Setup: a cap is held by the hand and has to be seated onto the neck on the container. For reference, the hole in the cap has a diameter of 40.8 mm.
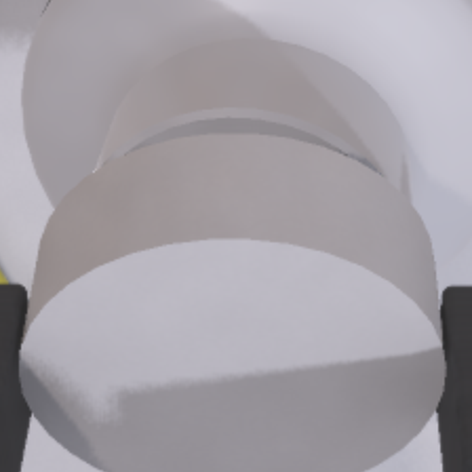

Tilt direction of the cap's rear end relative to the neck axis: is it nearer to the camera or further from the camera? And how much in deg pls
11.0 degrees further

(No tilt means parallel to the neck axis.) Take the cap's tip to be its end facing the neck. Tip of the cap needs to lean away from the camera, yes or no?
Yes

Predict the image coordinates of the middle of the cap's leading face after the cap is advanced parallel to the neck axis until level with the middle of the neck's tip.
(245, 227)

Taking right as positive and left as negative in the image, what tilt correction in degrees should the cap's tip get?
6.6°

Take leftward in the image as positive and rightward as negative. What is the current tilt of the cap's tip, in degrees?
6.6°

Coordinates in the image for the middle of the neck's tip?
(243, 254)

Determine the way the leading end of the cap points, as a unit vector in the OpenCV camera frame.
[-0.02, -0.61, 0.79]

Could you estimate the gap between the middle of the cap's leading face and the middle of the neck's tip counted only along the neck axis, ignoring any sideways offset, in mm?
8.2

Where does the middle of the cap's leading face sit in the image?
(237, 271)

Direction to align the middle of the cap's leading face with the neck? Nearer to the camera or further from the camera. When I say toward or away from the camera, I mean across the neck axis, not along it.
Further

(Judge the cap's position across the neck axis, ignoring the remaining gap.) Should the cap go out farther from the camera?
Yes
